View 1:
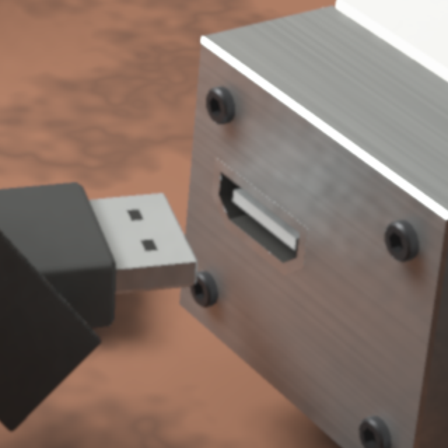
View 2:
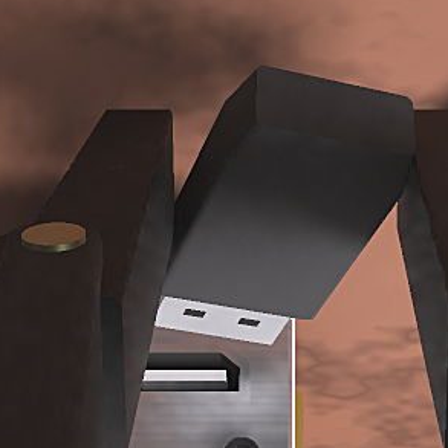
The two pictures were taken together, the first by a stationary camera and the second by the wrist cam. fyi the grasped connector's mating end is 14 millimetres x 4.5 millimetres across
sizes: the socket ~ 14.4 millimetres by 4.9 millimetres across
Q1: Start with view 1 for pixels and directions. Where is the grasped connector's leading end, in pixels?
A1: (180, 244)

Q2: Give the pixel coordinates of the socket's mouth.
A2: (257, 221)

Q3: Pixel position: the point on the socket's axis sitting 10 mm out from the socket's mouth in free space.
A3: (179, 243)

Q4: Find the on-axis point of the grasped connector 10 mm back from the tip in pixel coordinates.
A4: (88, 253)

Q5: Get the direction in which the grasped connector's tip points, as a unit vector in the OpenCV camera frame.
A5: [0.98, -0.09, 0.17]

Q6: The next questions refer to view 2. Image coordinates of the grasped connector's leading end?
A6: (211, 318)

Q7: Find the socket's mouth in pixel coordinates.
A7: (176, 372)

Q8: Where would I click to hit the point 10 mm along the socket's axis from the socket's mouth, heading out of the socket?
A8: (170, 330)

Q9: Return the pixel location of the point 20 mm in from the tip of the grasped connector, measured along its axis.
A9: (268, 224)

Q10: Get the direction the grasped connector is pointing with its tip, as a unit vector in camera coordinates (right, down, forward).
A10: [-0.33, 0.56, 0.76]

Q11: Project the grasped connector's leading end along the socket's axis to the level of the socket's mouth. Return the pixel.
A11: (213, 346)

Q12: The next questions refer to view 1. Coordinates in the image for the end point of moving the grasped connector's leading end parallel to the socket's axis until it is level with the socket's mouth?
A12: (232, 229)

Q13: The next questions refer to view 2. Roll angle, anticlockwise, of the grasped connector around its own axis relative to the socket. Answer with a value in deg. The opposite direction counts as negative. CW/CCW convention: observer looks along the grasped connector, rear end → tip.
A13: 0

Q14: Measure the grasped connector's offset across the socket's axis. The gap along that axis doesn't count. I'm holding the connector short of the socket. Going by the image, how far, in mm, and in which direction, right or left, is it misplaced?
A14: 4.5 mm, right

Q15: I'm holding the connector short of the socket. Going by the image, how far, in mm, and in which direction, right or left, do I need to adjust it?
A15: 4.5 mm, left

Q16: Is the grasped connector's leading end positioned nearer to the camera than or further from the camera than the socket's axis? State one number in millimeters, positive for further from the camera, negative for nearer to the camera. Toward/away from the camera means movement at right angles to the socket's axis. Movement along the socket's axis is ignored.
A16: 2.6

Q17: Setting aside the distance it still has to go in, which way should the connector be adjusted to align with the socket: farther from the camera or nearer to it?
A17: Nearer
